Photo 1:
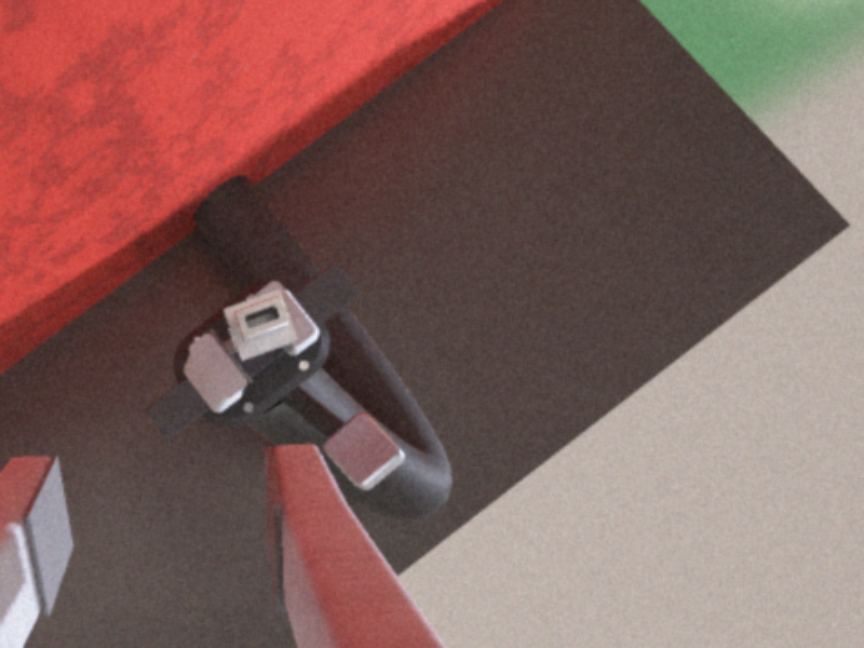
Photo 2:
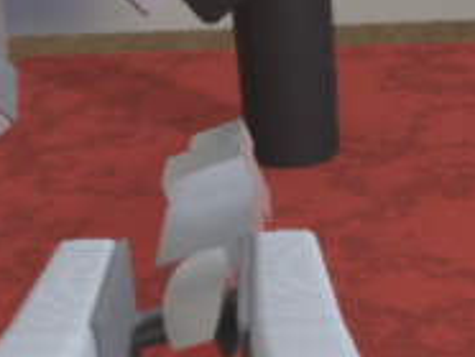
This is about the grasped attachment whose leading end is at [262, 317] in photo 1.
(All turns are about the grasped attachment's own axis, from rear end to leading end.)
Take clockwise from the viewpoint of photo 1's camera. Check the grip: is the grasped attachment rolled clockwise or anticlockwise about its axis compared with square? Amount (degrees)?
18 degrees clockwise

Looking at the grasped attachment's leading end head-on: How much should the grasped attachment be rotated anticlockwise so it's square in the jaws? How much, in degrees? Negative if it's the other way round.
18

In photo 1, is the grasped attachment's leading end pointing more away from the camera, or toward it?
toward

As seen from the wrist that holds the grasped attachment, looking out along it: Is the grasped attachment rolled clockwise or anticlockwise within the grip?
anticlockwise

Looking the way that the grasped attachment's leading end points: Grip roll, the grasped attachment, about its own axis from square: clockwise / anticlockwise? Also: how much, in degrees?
18 degrees anticlockwise
